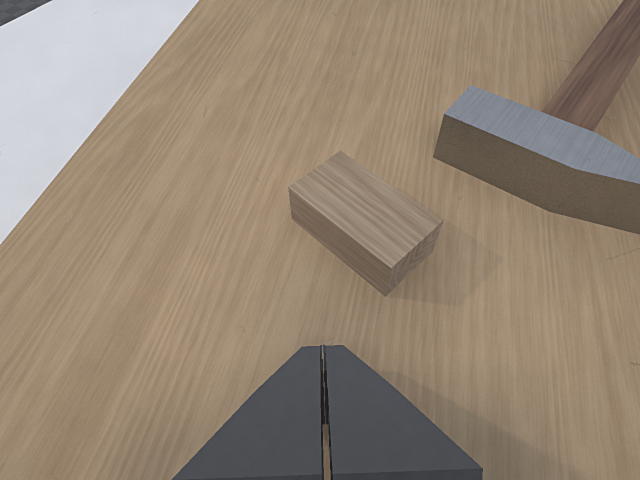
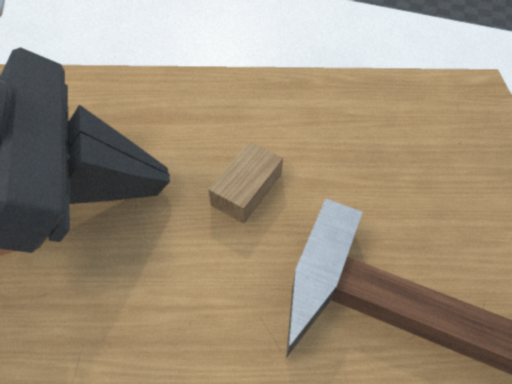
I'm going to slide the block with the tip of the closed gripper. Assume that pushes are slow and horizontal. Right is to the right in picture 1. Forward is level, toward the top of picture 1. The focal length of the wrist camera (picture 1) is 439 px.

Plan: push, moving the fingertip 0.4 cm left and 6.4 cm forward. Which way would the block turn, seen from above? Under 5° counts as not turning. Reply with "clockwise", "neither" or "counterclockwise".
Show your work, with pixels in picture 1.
The push goes from (323, 369) to (311, 203).
In picture 1, it goes mostly up.
The center of mass is at (361, 219). Projected to the push's height, it's at (361, 224).
The push's line passes left of the center of mass.
Pushing up, left of the center of mass, turns it clockwise.
Answer: clockwise

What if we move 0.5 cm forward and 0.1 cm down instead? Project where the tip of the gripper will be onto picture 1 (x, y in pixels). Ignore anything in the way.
(323, 354)
